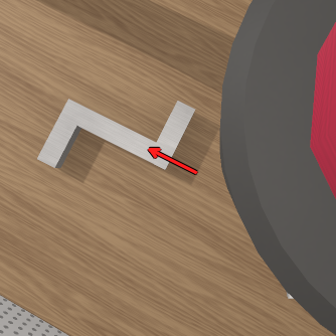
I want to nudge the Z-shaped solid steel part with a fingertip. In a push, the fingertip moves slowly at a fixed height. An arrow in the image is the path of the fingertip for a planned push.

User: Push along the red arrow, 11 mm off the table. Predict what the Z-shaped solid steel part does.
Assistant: It slides along with almost no turn.
